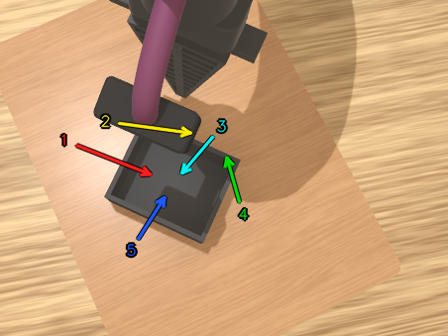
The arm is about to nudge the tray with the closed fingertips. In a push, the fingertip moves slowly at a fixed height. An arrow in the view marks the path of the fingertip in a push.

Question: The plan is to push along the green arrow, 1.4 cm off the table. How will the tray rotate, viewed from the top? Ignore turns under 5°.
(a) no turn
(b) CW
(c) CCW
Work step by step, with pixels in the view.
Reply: The push goes from (239, 201) to (226, 157).
In the view, it goes mostly up.
The center of mass is at (173, 182).
The push's line passes right of the center of mass.
Pushing up, right of the center of mass, turns it counterclockwise.
Answer: c
